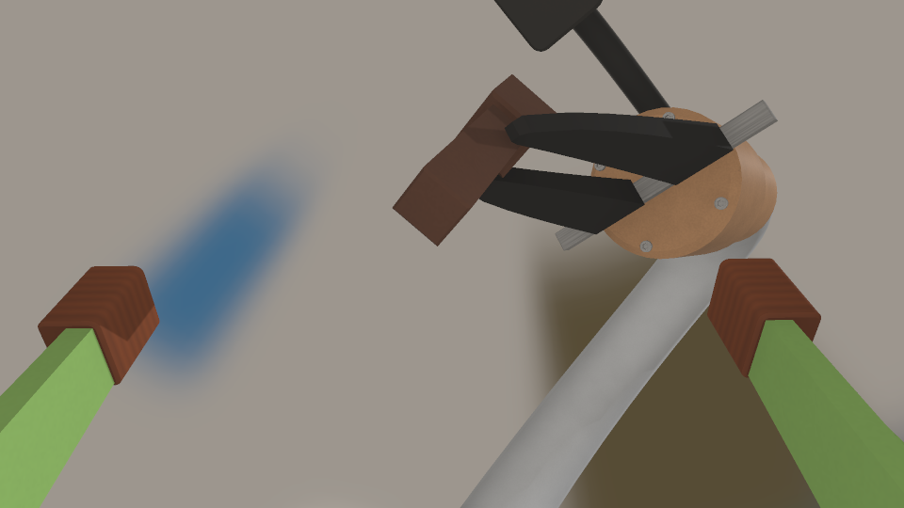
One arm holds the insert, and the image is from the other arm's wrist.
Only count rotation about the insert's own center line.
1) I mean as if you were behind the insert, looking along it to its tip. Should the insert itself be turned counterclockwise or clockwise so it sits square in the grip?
counterclockwise
